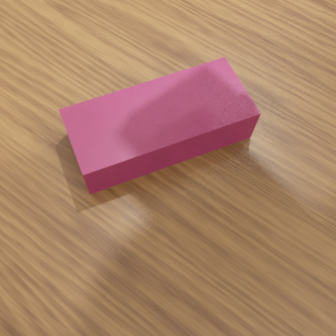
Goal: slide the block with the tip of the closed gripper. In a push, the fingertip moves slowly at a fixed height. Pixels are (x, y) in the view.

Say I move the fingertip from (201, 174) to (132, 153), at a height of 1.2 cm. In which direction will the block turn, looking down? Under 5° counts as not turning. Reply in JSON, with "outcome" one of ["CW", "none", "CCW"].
{"outcome": "CW"}
